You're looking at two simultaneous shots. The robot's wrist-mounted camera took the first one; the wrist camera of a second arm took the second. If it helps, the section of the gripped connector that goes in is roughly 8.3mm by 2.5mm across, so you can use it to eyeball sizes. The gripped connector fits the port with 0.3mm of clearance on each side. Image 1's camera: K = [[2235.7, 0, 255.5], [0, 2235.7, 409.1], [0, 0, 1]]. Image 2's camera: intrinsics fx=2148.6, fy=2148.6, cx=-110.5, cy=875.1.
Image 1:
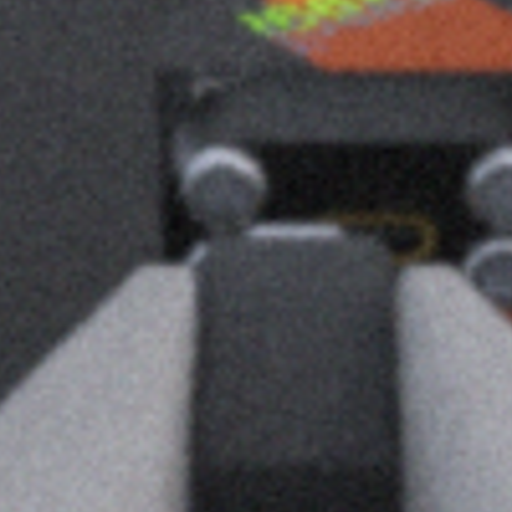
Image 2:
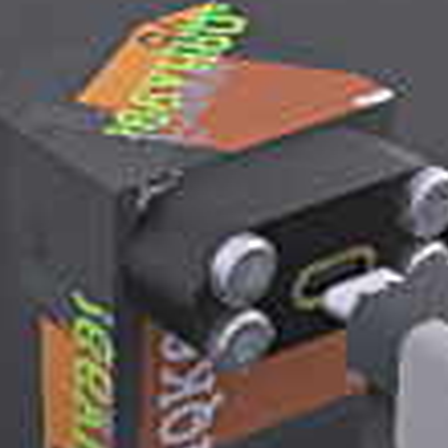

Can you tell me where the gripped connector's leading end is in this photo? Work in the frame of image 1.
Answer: (296, 240)

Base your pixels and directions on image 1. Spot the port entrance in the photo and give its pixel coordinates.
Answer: (373, 239)

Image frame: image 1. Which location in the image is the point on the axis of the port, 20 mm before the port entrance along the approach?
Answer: (381, 357)

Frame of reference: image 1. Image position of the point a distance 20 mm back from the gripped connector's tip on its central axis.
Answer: (295, 354)

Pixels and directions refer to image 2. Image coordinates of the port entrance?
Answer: (334, 277)

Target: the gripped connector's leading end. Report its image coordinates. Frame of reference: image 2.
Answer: (356, 289)

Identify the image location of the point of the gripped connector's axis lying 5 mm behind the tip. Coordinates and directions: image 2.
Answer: (389, 307)

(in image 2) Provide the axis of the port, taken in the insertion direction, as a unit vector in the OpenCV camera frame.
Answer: [-0.50, -0.58, 0.65]

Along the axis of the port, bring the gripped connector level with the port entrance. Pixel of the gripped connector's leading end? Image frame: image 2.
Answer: (286, 245)

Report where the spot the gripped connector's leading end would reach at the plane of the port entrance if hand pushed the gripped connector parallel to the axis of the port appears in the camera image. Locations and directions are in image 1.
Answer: (296, 179)

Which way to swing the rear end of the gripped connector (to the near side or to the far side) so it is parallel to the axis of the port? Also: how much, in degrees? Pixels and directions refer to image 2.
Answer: 2 deg to the far side

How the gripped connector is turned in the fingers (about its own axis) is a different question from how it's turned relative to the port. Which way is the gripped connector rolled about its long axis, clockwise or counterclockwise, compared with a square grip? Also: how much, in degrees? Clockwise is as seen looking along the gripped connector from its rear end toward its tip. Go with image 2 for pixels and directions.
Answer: 0 deg

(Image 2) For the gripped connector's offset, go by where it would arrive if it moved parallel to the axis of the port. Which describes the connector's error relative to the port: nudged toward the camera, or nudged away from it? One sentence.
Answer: It's nudged toward the camera.

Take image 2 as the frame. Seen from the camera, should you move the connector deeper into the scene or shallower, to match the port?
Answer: Deeper

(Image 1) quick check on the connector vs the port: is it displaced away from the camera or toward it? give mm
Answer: toward the camera, 6.0 mm

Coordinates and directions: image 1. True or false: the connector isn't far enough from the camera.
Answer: True

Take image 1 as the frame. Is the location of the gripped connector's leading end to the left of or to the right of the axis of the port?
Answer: left
